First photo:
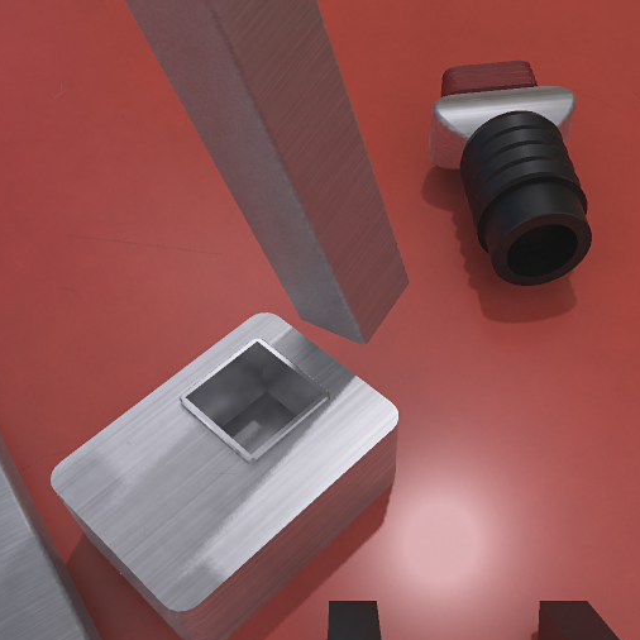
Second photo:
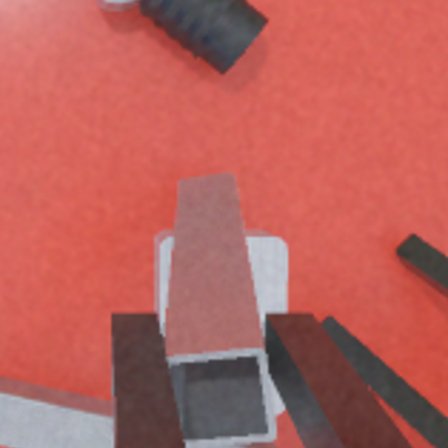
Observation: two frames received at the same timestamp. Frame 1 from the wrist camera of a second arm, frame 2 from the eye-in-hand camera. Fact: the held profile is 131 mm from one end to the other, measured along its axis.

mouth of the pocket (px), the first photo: (254, 395)
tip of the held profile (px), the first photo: (353, 298)
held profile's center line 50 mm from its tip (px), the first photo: (280, 132)
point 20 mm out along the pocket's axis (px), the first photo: (242, 337)
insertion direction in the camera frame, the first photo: [0.03, 0.52, 0.85]
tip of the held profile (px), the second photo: (210, 202)
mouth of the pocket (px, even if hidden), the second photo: (211, 293)
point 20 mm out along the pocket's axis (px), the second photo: (220, 304)
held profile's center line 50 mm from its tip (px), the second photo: (212, 251)
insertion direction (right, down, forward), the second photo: [0.00, -0.02, 1.00]
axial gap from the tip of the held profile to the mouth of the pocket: 3.6 mm
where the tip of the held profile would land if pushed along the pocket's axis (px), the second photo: (208, 201)
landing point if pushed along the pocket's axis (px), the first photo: (354, 309)
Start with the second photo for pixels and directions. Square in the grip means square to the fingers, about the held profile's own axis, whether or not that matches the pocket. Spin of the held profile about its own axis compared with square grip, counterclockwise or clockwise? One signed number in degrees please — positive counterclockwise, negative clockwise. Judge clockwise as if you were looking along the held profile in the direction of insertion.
+10.2
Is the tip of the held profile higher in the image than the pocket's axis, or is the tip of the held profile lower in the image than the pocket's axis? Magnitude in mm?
higher, 33.2 mm
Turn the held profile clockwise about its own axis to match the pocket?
yes
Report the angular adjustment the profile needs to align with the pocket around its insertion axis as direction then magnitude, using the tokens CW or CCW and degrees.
CW 9.4
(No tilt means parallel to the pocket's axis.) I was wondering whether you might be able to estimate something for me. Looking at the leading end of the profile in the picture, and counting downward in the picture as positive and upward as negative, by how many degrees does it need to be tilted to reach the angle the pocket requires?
+13.0°
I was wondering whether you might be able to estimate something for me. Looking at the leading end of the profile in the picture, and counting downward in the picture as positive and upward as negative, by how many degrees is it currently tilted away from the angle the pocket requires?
-13.0°
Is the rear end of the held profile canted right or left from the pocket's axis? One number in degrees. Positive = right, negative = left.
-7.3
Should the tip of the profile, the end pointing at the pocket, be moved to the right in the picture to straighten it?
No
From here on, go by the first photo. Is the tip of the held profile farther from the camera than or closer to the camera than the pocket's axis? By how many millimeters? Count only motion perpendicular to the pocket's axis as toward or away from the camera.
farther, 22.0 mm
